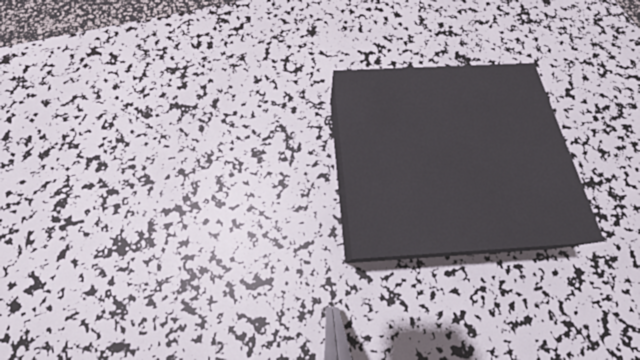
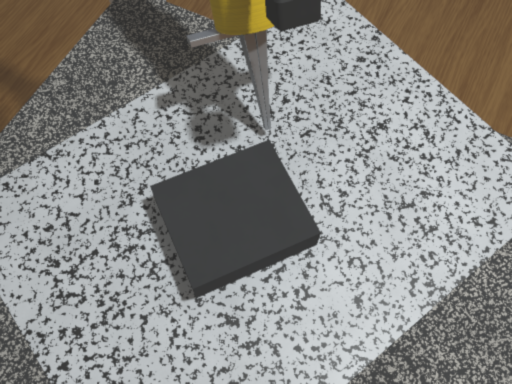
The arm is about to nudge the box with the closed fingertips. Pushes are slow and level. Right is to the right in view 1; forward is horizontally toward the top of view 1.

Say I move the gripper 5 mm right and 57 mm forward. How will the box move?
It slides along with almost no turn.
